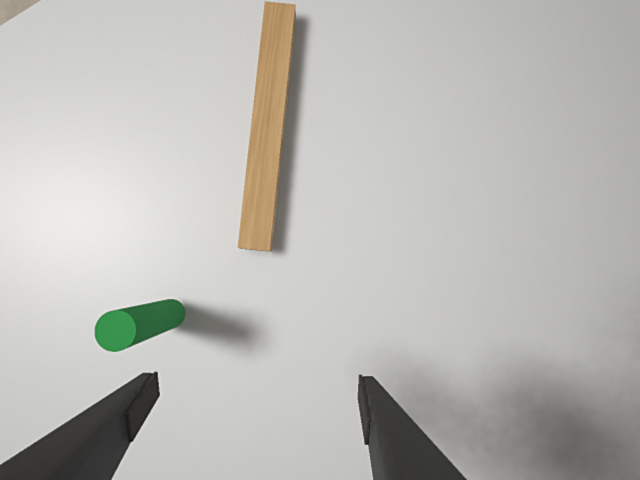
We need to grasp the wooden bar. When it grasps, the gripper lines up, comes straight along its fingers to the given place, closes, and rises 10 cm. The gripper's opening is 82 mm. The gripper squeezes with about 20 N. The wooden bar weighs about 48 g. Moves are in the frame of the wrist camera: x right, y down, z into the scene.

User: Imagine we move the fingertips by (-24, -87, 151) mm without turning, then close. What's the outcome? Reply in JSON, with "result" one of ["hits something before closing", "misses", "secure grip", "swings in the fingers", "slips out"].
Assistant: {"result": "secure grip"}

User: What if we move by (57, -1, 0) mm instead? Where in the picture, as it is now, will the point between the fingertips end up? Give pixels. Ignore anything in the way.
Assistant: (398, 381)

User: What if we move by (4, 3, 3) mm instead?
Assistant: (270, 389)

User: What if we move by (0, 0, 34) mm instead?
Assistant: (269, 359)
